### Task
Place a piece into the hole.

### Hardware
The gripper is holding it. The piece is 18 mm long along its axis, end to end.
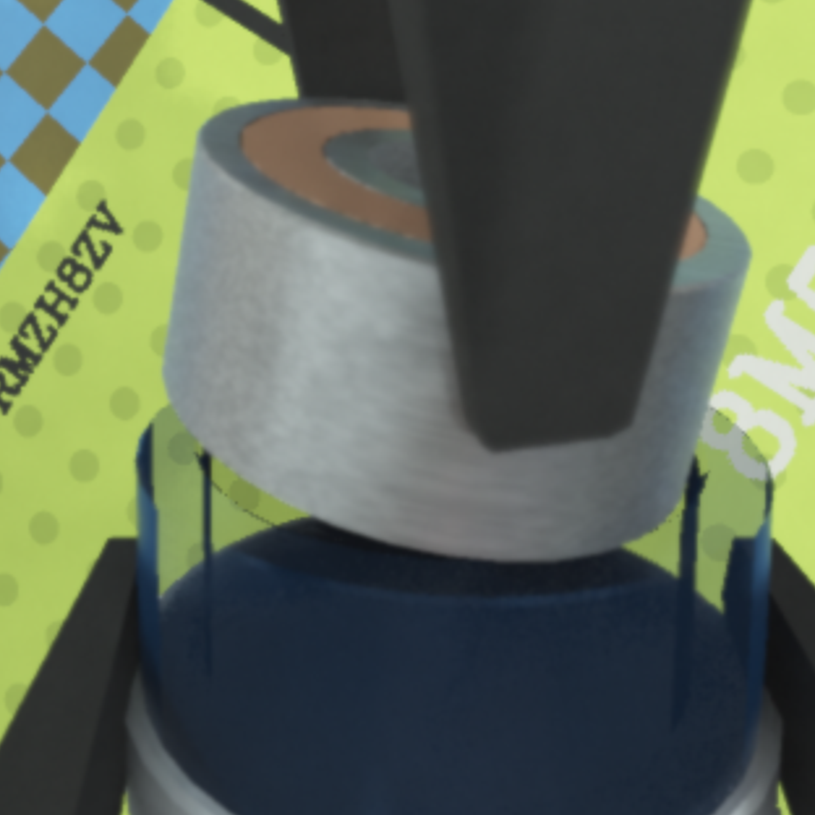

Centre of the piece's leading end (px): [421, 392]
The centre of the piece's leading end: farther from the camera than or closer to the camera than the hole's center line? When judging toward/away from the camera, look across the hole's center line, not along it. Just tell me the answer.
Closer
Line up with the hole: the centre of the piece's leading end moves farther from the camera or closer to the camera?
Farther
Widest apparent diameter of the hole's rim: 499 px
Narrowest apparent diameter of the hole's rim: 200 px
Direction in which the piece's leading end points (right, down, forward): [-0.17, 0.95, 0.26]
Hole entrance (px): [445, 433]
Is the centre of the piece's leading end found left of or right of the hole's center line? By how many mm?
Left, 1.9 mm
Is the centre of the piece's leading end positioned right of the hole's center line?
No
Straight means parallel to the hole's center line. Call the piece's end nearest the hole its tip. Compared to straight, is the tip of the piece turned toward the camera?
No
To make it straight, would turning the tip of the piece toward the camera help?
Yes
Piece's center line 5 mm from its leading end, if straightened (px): [422, 329]
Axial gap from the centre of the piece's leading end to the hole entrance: 5.7 mm
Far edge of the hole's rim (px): [444, 354]
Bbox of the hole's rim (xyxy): [201, 355, 699, 555]
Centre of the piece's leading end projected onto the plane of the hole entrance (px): [420, 463]
